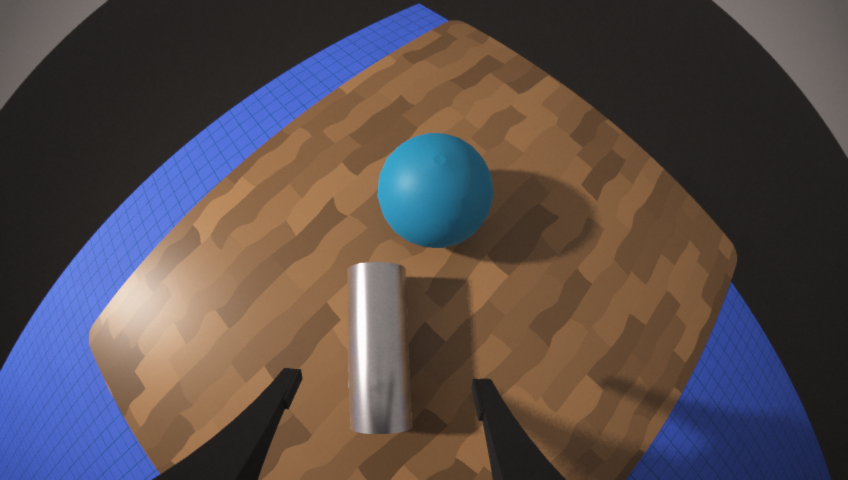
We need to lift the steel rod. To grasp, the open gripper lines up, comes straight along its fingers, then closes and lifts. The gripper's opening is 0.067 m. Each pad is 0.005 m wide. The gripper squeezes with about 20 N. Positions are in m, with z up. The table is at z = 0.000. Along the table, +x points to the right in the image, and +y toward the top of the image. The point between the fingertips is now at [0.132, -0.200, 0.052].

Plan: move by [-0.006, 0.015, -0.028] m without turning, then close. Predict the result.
It slips out of the fingers as they lift.

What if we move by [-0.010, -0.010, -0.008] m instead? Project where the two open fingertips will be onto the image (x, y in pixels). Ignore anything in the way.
[286, 394] and [445, 406]

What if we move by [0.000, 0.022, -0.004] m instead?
[307, 319] and [469, 327]

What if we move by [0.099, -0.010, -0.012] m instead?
[539, 394] and [657, 379]
